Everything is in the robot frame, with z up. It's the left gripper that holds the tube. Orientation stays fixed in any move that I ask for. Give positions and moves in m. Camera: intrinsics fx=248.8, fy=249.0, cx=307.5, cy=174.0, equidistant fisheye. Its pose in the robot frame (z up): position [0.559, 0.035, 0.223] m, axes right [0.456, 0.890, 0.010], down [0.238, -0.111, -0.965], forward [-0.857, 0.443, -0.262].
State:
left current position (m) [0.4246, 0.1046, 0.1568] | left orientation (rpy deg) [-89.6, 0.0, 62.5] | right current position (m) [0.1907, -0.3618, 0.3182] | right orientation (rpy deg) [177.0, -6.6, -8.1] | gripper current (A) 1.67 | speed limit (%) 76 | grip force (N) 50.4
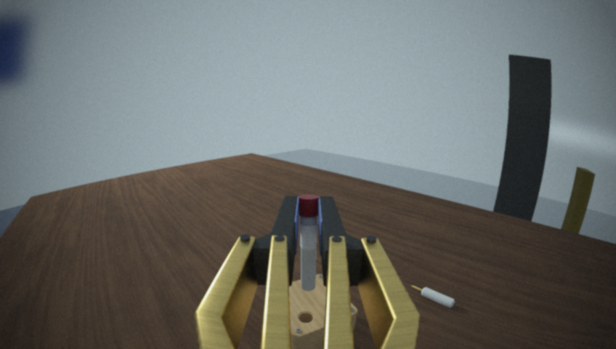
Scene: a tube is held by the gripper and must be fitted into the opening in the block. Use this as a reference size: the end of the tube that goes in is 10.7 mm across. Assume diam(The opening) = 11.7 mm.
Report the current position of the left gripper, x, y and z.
[0.4246, 0.1046, 0.1568]
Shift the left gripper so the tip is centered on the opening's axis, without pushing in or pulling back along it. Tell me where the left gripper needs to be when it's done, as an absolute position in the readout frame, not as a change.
[0.4216, 0.1045, 0.1568]
